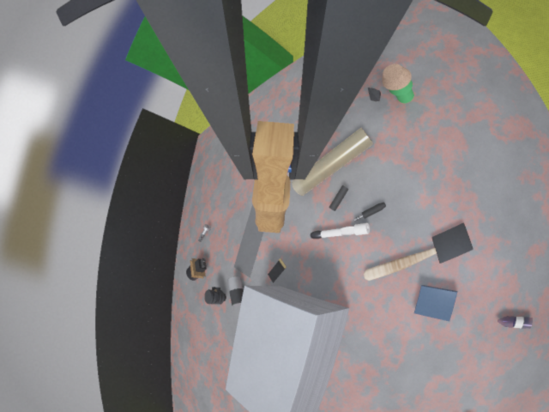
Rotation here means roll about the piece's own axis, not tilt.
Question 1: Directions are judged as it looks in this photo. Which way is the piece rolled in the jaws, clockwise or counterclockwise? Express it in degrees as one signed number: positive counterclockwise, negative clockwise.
-5

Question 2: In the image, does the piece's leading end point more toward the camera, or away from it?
Away

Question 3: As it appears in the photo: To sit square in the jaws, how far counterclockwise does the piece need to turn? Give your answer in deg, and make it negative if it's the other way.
5
